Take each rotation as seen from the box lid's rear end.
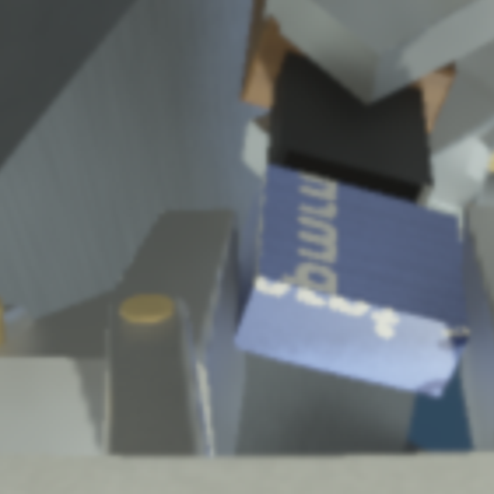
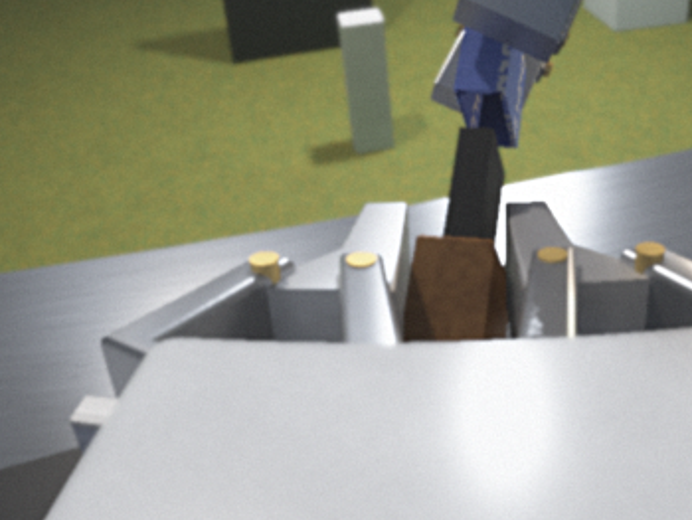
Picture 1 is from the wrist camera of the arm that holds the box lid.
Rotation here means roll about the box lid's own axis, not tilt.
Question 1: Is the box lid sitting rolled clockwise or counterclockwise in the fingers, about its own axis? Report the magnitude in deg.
Clockwise, 20°
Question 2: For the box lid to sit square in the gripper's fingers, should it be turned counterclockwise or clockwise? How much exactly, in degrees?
Counterclockwise, 20°
